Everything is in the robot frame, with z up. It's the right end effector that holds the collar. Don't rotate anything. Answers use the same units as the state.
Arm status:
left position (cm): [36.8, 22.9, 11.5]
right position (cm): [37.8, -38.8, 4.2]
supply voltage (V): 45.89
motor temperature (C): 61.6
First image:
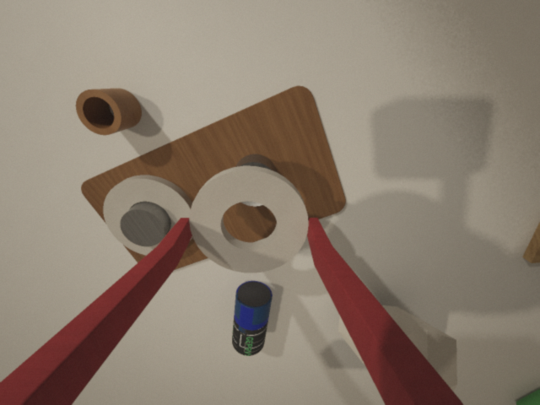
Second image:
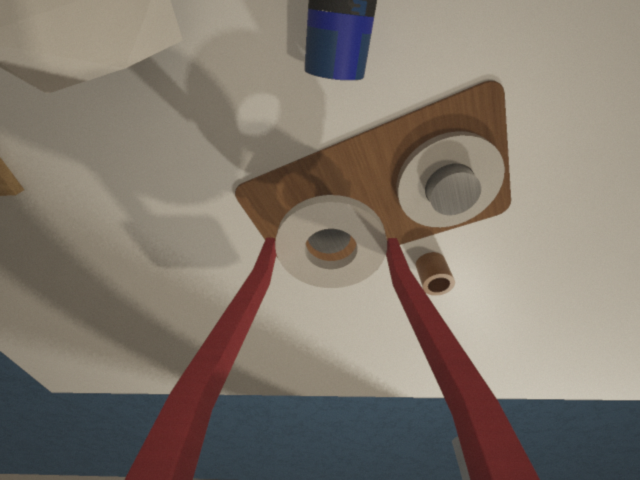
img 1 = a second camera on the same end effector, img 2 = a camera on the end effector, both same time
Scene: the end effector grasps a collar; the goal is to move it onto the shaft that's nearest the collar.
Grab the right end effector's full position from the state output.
[37.8, -38.8, 4.2]

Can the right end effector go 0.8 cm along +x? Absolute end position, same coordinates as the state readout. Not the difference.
[38.6, -38.8, 4.2]
